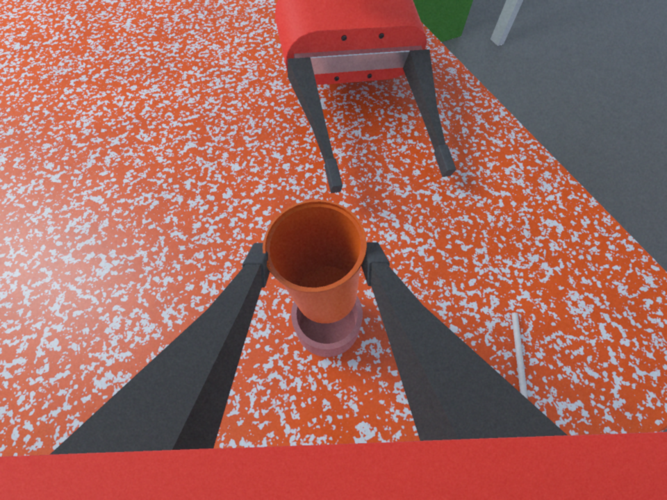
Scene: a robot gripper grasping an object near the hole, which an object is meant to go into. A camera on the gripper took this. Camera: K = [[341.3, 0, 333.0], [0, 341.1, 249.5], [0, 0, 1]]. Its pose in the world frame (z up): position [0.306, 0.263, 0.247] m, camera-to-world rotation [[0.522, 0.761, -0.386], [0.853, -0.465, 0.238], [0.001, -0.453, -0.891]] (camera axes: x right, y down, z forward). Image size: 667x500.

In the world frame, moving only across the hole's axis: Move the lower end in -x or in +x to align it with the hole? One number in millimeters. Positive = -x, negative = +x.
-4

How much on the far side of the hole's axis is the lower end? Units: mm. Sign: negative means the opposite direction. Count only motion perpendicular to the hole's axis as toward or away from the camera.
+4

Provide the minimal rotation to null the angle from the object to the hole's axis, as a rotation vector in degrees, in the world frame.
[-3, 2, 0]

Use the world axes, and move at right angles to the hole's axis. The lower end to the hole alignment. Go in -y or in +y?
-y

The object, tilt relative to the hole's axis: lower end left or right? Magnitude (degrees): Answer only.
4° right

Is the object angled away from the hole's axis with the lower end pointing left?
no

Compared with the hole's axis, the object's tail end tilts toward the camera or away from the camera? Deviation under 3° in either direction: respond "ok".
ok

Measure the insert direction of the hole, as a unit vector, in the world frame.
[0.00, 0.00, -1.00]

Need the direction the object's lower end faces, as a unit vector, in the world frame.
[0.03, 0.05, -1.00]
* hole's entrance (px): (326, 312)
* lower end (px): (326, 293)
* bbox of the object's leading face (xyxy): [296, 265, 356, 323]
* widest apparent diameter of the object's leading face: 61 px
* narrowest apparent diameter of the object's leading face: 57 px
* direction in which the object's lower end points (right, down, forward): [0.06, 0.45, 0.89]
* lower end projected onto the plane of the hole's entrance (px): (326, 306)
